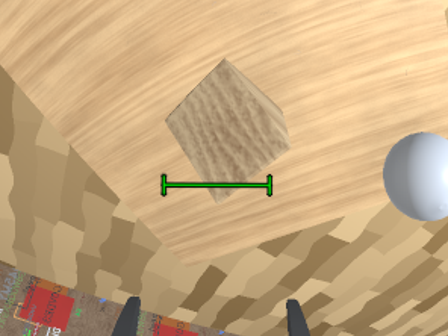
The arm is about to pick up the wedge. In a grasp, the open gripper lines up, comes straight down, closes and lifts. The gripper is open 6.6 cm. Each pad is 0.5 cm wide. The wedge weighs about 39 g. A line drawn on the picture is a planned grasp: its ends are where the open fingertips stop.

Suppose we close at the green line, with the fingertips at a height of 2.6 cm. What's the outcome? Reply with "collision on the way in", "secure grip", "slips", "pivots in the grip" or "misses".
slips
